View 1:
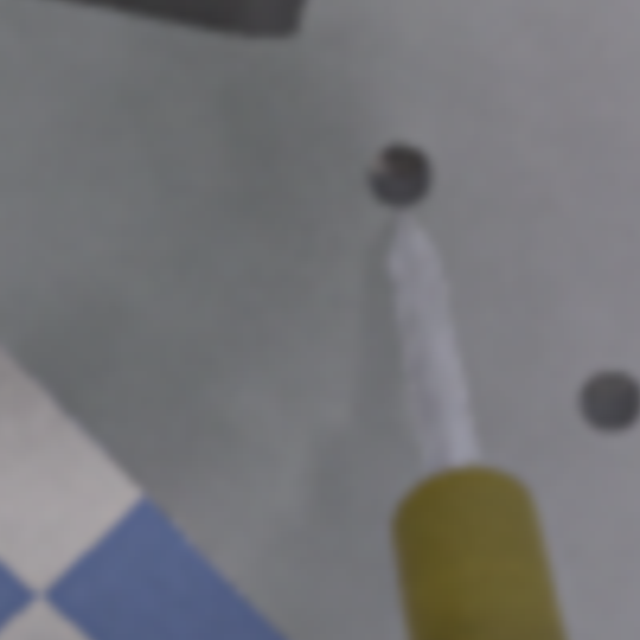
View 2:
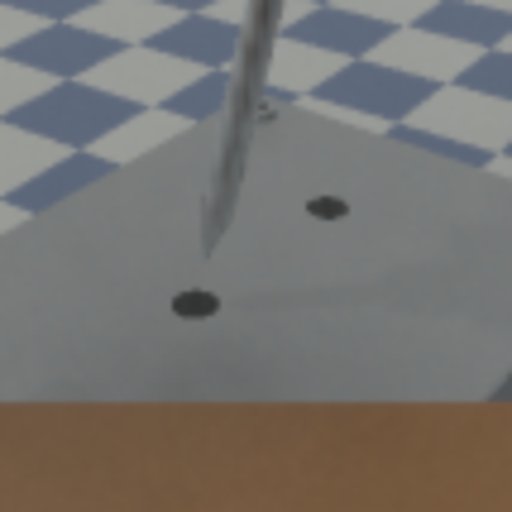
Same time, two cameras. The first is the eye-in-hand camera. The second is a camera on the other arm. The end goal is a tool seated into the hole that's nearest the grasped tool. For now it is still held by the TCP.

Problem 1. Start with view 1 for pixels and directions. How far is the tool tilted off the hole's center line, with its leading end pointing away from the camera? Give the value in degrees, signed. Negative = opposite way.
-14
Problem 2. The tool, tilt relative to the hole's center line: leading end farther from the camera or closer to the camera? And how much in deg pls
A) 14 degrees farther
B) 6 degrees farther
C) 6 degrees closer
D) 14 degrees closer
D
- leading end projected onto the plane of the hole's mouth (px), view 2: [206, 302]
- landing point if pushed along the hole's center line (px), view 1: [402, 190]
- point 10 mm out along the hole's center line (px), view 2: [194, 220]
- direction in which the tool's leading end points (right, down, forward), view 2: [-0.24, 0.91, 0.33]
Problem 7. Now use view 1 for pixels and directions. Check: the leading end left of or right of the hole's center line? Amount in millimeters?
right, 0.1 mm
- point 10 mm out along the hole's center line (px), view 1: [404, 227]
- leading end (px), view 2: [205, 259]
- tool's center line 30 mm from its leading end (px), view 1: [459, 497]
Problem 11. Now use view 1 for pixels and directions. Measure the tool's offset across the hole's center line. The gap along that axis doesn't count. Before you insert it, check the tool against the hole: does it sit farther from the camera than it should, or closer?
Farther
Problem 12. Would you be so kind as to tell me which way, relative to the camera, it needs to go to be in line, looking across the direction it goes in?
Toward the camera
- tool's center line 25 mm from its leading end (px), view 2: [260, 26]
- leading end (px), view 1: [404, 216]
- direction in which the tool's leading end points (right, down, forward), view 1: [-0.10, -0.38, 0.92]
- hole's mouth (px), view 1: [399, 176]
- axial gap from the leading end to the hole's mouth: 5.2 mm
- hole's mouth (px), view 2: [195, 304]
